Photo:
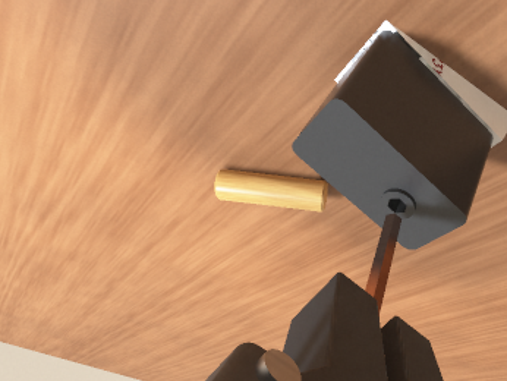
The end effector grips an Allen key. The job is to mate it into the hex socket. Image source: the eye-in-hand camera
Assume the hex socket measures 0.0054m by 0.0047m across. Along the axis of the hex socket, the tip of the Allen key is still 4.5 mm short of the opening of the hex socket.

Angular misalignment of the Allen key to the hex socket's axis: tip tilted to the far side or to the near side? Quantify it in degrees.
11 degrees to the far side

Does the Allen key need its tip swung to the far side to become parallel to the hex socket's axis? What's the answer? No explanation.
no

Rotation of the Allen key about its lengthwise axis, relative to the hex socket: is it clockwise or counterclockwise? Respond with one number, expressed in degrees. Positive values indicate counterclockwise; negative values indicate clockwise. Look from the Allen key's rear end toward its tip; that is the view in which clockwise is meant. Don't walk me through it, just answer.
0

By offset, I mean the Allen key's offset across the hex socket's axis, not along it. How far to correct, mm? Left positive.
1 mm

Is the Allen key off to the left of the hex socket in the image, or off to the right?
It's off to the right.

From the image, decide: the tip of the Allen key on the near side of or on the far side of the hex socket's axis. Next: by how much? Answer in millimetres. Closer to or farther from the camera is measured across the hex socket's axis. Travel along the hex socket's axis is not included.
0 mm

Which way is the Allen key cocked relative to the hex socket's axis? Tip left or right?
left

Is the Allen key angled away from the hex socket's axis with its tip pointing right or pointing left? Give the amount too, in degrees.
6 degrees left
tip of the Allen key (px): (393,219)
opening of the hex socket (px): (397,205)
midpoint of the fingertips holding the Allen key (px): (361,332)
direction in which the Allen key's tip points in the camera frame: [0.23, -0.65, 0.72]
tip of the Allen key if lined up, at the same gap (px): (391,217)
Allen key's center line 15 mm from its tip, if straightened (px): (372,263)
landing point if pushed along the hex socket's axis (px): (398,207)
